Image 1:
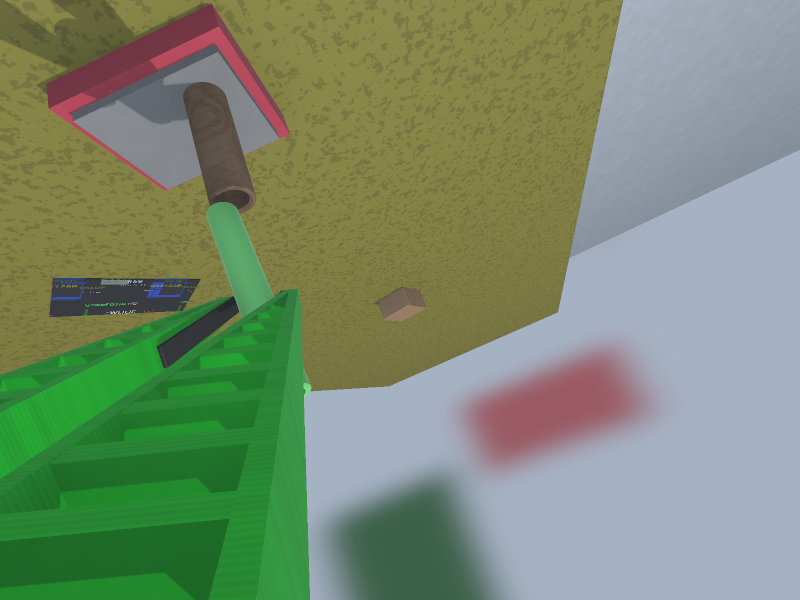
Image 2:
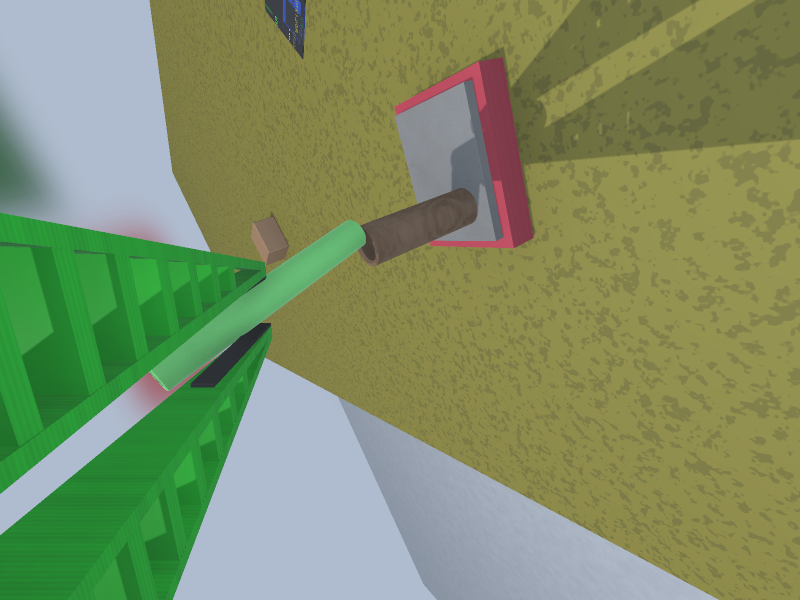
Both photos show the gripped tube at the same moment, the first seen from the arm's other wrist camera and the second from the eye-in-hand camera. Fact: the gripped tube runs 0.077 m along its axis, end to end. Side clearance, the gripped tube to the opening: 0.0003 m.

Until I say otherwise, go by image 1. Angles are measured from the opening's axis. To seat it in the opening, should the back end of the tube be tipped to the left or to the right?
left

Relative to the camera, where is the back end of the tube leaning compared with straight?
Toward the camera

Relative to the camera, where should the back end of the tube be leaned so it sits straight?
Away from the camera

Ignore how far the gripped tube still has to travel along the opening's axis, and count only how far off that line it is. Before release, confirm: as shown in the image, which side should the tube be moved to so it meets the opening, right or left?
Right

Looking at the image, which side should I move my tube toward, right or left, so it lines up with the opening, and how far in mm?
Right, 4.6 mm

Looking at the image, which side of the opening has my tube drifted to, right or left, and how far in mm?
Left, 4.6 mm

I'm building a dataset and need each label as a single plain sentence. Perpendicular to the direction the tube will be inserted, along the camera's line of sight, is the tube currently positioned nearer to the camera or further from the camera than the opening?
It is positioned further from the camera.

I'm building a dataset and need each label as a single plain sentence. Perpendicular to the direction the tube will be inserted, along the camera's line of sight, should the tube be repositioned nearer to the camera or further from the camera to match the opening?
It should be repositioned nearer to the camera.

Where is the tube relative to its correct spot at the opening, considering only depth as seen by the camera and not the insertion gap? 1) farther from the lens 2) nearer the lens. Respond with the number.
1
